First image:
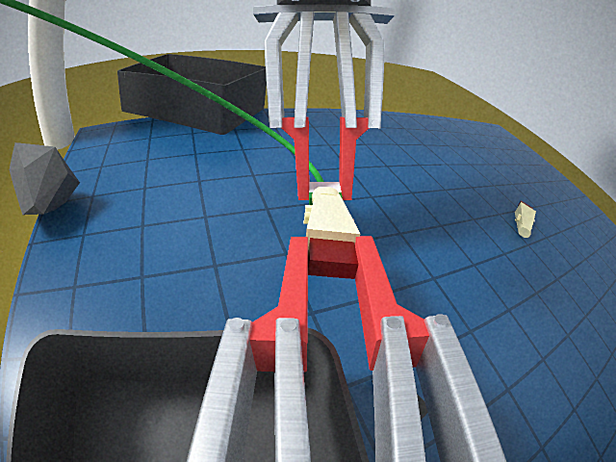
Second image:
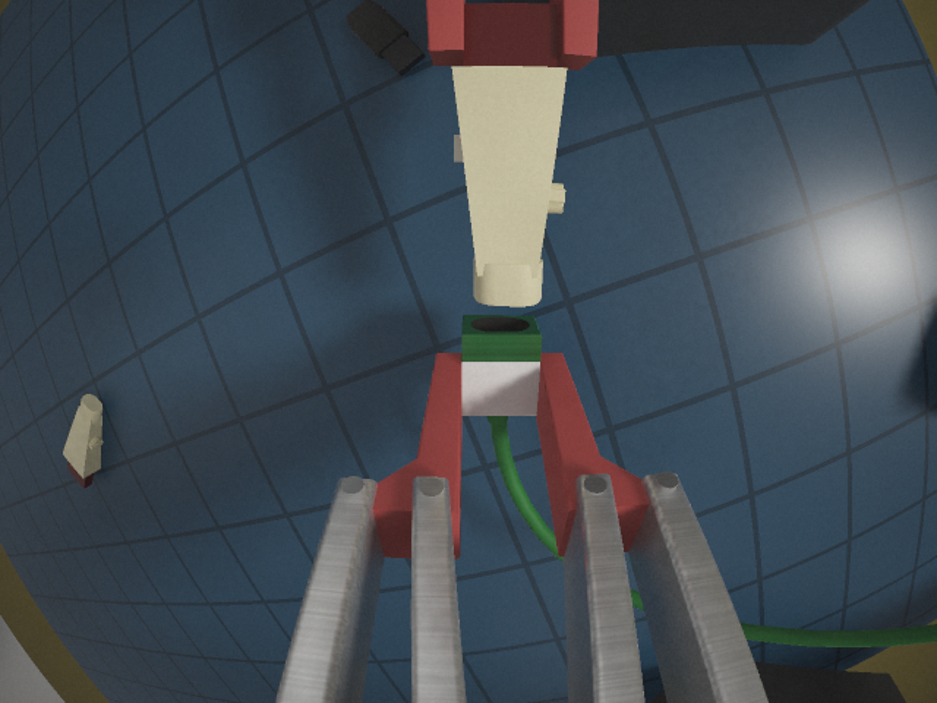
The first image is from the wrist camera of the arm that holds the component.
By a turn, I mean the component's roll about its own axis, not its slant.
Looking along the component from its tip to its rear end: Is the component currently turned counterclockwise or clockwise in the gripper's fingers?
counterclockwise

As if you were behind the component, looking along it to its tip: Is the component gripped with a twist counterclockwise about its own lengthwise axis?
no

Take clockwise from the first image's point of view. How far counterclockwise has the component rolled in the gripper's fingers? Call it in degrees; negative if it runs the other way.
-7
